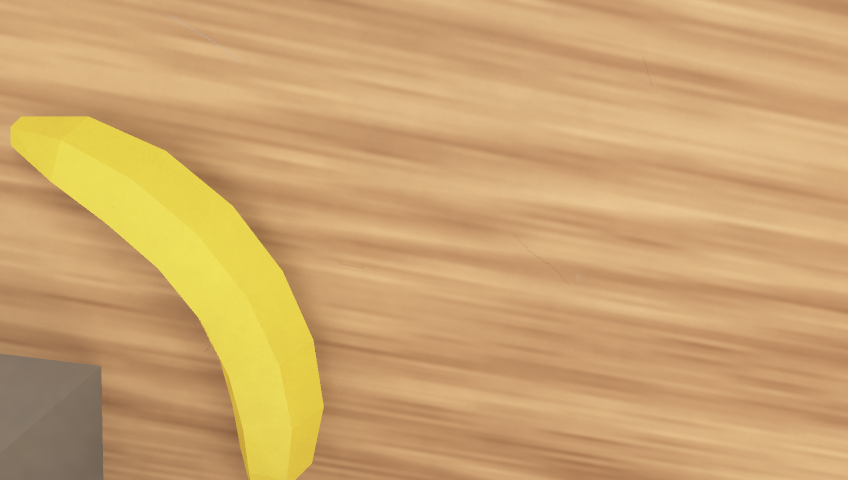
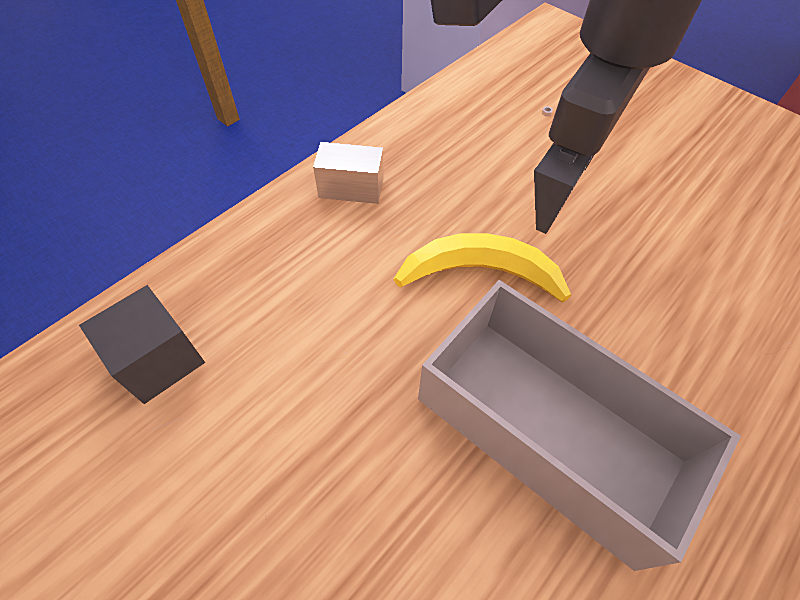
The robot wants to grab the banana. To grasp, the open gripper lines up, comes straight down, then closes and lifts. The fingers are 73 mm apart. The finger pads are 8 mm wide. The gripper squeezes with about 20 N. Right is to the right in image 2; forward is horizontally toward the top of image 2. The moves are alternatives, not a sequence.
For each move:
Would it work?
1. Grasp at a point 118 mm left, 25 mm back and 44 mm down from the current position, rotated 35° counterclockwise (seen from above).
No
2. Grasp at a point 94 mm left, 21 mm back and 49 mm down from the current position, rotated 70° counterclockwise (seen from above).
Yes
